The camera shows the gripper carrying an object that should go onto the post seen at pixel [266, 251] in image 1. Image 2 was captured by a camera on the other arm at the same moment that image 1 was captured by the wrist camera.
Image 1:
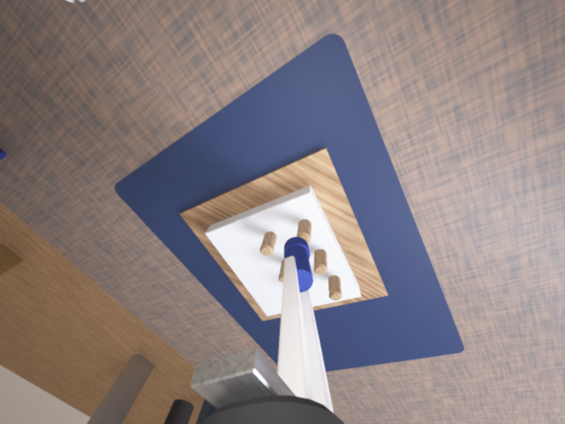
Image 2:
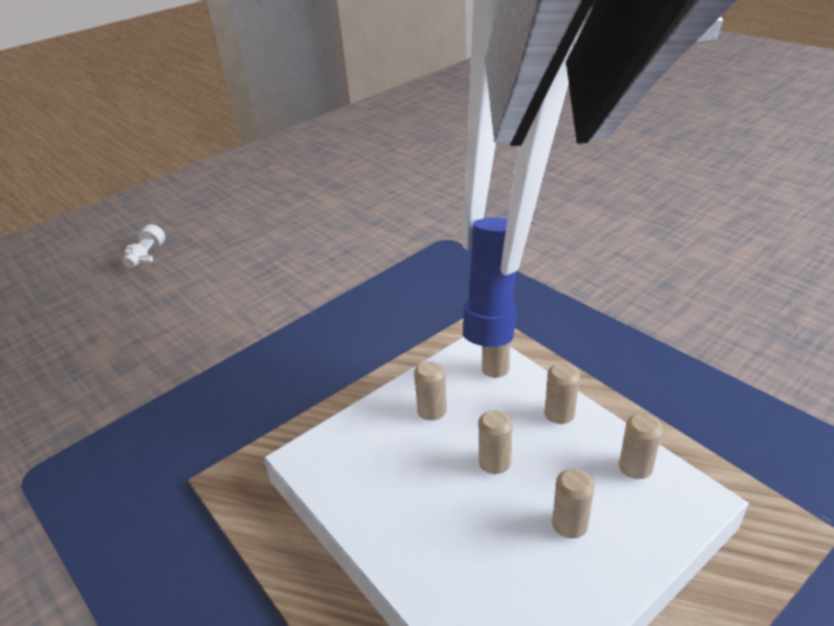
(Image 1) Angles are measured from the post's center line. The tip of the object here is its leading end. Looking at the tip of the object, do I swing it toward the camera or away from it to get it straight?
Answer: Toward
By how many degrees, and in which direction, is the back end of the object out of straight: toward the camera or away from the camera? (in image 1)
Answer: 13°, toward the camera
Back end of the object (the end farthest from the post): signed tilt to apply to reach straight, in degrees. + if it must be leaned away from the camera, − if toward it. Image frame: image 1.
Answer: 13°
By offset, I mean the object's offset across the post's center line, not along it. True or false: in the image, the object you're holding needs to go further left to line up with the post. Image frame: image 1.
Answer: True
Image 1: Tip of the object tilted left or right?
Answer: Left
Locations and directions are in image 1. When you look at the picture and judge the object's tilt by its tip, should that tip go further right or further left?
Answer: The tip should go further right.
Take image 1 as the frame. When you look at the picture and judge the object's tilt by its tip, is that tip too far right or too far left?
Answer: The tip is too far left.
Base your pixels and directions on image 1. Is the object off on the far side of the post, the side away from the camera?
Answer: No
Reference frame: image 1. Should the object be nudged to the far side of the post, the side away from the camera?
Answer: Yes
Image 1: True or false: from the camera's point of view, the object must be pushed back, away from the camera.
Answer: True
